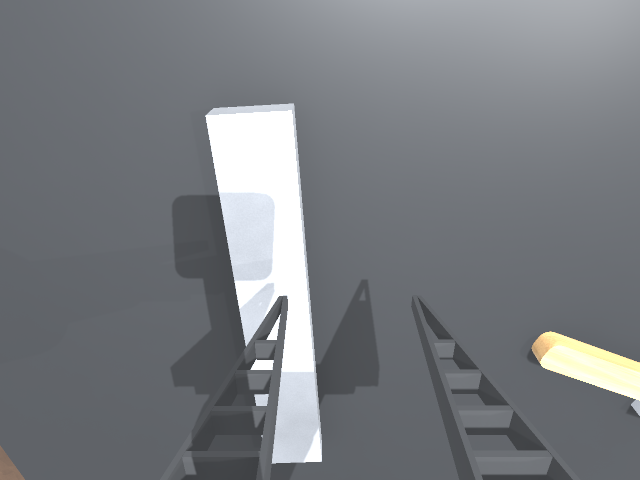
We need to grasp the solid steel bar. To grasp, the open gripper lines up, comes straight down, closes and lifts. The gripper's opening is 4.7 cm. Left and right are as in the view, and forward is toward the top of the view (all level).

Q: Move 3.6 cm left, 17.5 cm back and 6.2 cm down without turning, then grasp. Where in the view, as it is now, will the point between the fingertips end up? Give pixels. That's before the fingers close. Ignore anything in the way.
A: (285, 456)

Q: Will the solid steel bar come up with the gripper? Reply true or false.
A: false
